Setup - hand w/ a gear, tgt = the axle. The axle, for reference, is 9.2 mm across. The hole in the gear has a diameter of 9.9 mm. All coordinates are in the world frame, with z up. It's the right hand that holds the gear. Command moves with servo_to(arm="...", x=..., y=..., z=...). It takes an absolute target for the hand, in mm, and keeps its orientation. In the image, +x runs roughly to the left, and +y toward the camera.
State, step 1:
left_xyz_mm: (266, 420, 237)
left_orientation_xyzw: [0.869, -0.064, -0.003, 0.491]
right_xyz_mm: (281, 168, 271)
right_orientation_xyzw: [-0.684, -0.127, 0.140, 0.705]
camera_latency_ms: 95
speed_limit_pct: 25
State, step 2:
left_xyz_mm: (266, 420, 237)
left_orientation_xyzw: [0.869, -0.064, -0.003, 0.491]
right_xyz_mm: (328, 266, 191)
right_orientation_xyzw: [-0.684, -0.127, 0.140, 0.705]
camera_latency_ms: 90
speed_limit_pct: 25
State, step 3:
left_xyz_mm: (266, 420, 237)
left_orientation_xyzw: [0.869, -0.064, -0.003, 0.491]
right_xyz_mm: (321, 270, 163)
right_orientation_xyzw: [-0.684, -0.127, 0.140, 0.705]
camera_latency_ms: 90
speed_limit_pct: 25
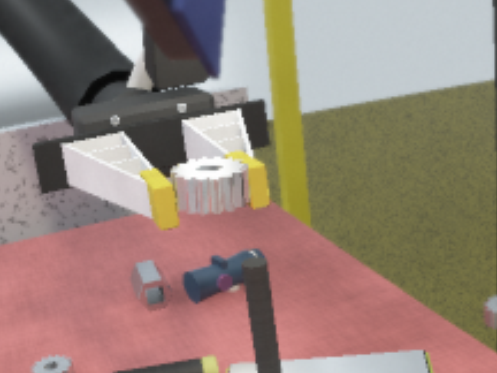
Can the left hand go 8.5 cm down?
servo_to(arm="left", x=266, y=420, z=152)

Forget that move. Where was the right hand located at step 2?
(328, 266, 191)
